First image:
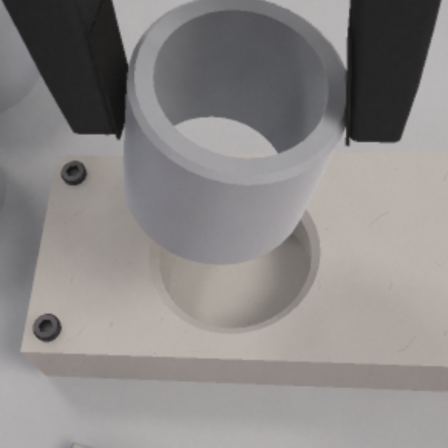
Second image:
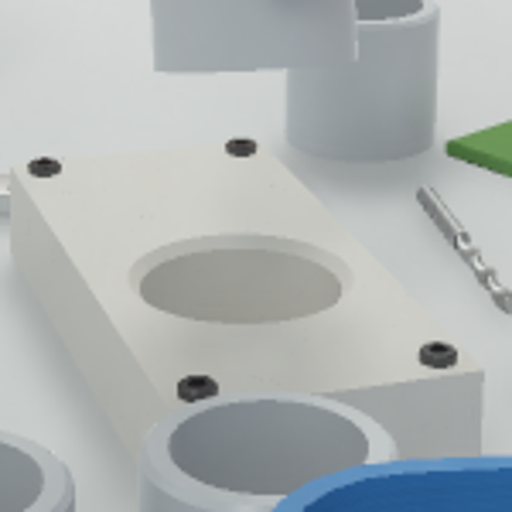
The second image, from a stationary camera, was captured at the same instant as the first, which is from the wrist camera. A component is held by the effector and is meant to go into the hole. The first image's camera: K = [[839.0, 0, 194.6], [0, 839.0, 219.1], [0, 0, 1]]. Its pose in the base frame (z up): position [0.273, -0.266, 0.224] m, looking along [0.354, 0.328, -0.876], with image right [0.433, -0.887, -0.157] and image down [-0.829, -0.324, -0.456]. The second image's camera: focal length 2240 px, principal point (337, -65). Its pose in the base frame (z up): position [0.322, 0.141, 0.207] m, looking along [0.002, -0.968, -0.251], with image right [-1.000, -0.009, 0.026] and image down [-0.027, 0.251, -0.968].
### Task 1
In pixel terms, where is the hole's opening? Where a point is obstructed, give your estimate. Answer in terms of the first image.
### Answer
(233, 252)
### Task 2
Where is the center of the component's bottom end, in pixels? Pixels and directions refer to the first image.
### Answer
(215, 178)
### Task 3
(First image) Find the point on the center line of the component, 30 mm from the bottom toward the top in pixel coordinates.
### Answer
(240, 85)
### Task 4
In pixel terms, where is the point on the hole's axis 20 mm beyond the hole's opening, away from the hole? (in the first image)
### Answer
(222, 210)
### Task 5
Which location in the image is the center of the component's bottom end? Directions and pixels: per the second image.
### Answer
(256, 64)
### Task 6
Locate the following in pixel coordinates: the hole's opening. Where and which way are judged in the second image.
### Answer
(241, 276)
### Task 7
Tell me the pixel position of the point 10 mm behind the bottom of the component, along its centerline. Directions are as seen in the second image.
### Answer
(253, 4)
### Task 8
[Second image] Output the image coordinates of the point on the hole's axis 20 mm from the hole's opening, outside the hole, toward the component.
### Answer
(242, 166)
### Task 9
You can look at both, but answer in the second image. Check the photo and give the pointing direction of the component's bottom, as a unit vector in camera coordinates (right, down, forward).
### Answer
[0.05, 1.00, 0.00]
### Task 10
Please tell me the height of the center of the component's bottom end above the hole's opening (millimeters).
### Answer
37.4 mm
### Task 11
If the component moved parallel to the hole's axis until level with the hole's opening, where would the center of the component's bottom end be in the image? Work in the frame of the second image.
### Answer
(252, 272)
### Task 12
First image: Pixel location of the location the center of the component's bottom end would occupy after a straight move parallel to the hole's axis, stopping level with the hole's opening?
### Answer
(238, 262)
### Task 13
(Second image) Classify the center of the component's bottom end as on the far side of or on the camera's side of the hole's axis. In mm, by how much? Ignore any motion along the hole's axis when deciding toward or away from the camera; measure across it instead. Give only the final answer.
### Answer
Far side, 2.0 mm
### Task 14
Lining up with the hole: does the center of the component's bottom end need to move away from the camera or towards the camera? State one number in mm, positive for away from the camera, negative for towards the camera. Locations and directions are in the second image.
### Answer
-2.0
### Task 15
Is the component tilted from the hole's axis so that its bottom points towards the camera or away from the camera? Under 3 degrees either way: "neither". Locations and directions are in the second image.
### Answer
Towards
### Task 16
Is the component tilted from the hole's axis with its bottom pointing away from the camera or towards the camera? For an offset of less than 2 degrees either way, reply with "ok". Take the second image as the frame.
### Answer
Towards
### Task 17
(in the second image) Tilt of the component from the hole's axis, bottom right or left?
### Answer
Right
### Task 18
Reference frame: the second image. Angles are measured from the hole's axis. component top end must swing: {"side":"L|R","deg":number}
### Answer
{"side":"R","deg":4}
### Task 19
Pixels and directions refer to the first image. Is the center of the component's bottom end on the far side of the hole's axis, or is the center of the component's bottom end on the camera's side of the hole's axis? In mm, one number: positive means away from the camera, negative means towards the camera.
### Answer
-2.8
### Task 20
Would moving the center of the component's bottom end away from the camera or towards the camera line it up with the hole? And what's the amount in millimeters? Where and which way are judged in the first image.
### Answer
Away, 2.8 mm
